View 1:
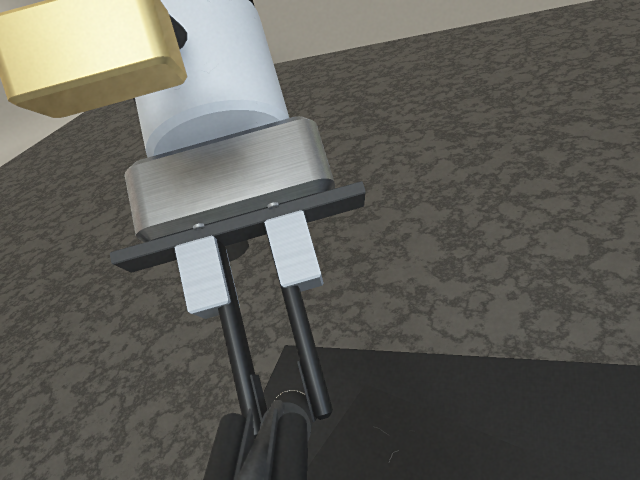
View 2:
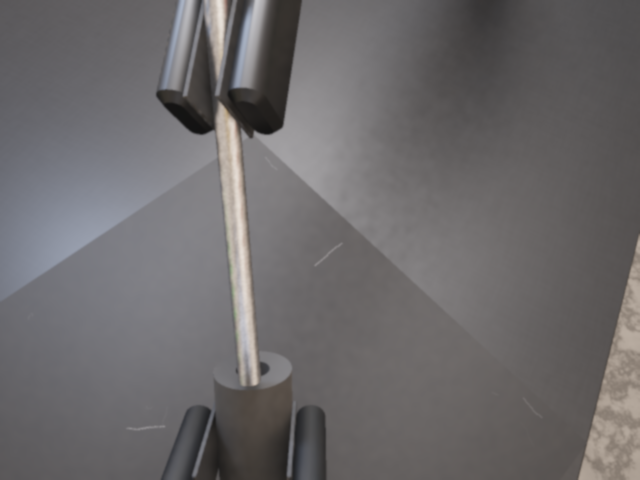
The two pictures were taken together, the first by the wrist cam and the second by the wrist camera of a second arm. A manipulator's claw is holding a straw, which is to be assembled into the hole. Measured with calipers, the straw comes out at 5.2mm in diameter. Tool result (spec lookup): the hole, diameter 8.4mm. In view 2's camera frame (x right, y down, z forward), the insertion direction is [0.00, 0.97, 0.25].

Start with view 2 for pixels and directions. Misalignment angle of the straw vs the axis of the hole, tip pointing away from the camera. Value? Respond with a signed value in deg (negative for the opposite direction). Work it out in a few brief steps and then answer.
If it were straight, the straw would be seen about 60° from end-on
It's seen about 61° from end-on
Its back end leans 61 - 60 = 1° further from the camera, so its tip points nearer to the camera
Final answer: -1
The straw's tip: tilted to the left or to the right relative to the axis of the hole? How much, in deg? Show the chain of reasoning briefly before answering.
Tip at x=249, y=380
50 mm back along its center line: x=230, y=160
If it were straight, that would be at x=241, y=160
The difference has a component of 10.5 px to the left
At about 4.94 px/mm, that's 10.5 / 4.94 = 2.1 mm
Its back end leans asin(2.1 / 50) = 2° that way, so its tip points to the right
Final answer: 2° right
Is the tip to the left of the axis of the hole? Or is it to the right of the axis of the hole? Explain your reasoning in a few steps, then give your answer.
Tip at x=249, y=380, hole at x=252, y=369
Gap along the axis ≈ 2.0 mm
Pushed straight in, it lands at x=250, y=388
Its miss has a component of 3.6 px to the left
Scale that way ≈ 4.23 px/mm
Offset = 3.6 / 4.23 = 0.9 mm
Final answer: Left
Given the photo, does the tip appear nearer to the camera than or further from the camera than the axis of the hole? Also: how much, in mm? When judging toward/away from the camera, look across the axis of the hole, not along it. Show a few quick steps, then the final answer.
View 2: tip at x=249, y=380, hole at x=252, y=369
View 1: tip at x=277, y=406, hole at x=285, y=428
Let g be the gap along the axis, d the offset away from view 2's camera, and s the offset to the right in view 2
s ≈ -0.8 mm
In view 2 it looks -2.4 mm out along the axis: 0.88 g + 0.48 d = -2.4
In view 1 it looks -5.9 mm across the axis (right is positive): 0.74 d - 0.67 s = -5.9
Solving: g = 2.0 mm, d = -8.7 mm
Final answer: 8.7 mm nearer
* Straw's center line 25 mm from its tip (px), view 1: x=272, y=419
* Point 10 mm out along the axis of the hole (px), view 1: x=282, y=434
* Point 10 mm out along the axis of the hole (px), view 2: x=251, y=331
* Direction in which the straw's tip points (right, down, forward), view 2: [0.04, 0.97, 0.24]
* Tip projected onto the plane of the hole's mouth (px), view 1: x=278, y=406
